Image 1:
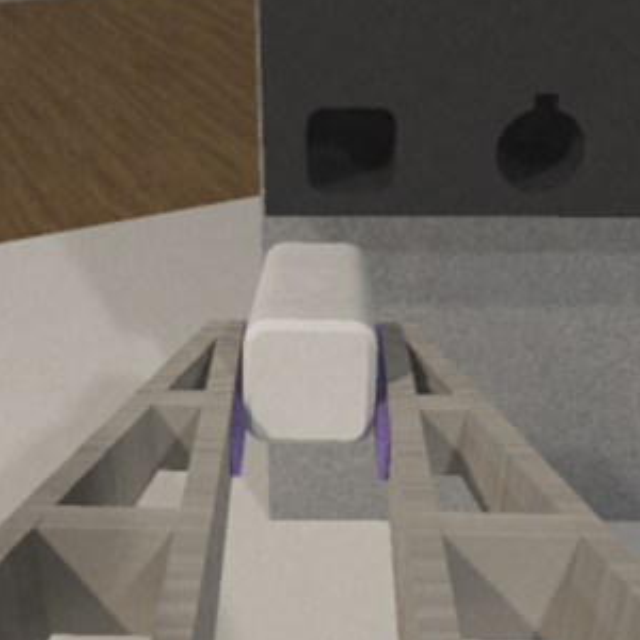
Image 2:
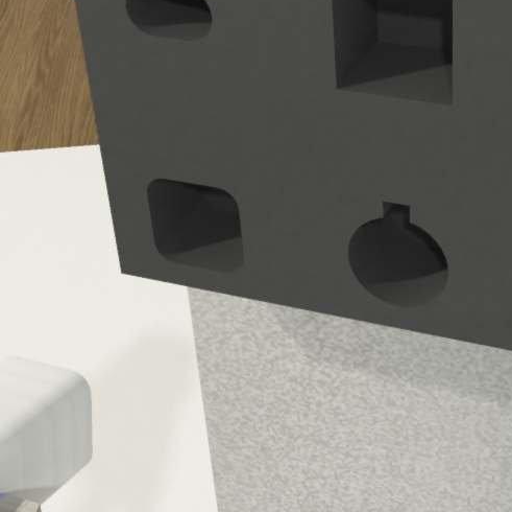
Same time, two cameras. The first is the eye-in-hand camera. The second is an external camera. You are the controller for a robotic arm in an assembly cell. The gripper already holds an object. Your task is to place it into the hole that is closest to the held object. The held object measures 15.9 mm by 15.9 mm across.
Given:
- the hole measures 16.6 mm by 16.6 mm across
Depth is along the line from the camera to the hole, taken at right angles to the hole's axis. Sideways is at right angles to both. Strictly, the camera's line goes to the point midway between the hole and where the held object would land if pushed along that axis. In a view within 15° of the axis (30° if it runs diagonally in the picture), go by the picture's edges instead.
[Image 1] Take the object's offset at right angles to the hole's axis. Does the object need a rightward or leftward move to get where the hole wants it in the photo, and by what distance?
Rightward, 6.8 mm
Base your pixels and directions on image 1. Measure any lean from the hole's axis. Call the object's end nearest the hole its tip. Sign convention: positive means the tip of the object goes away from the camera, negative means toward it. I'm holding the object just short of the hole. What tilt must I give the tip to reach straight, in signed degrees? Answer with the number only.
-12
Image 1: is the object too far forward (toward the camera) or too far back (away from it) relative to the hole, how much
too far back, 10.1 mm
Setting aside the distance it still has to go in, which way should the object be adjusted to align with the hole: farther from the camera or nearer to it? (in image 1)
Nearer
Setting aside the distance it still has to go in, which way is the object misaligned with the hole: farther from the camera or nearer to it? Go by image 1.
Farther
